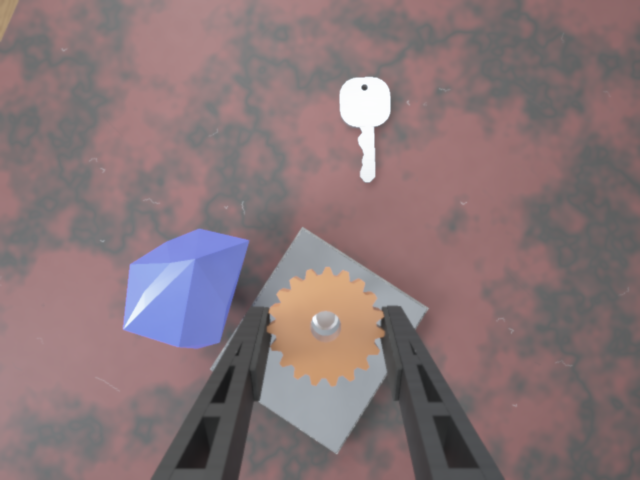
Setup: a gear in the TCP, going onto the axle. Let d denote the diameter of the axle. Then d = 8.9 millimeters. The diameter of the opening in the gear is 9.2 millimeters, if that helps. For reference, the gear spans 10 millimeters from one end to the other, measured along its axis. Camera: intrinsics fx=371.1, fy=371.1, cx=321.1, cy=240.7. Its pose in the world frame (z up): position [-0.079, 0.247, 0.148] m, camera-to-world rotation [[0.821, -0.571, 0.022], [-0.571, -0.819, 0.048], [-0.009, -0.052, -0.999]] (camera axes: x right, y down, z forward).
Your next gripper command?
It's lined up and straight, so push it straight on.

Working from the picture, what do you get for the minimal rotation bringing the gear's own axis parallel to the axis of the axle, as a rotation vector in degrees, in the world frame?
[0, 0, 0]

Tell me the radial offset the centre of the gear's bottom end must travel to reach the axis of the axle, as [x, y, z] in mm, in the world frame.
[-0.1, -0.1, 0.0]
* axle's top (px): [325, 317]
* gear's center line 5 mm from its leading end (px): [325, 324]
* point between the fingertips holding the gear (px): [325, 321]
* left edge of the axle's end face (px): [316, 317]
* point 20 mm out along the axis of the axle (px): [325, 328]
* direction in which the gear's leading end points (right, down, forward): [0.01, 0.05, 1.00]
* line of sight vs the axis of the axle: 9°
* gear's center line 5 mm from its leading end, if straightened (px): [325, 323]
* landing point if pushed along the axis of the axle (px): [325, 317]
